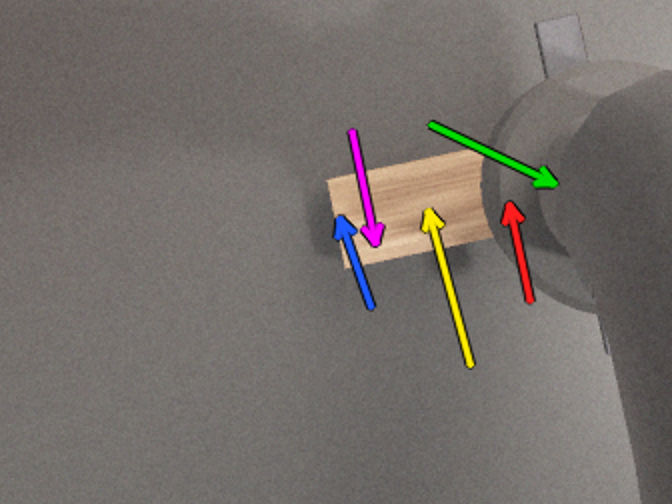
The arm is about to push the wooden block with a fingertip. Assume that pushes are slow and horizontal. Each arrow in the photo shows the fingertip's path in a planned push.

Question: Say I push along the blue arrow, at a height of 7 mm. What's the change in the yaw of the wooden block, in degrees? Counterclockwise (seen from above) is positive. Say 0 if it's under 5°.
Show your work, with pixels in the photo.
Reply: The push goes from (371, 306) to (340, 219).
In the photo, it goes mostly up.
The center of mass is at (427, 203).
The push's line passes left of the center of mass.
Pushing up, left of the center of mass, turns it clockwise.
Answer: -30
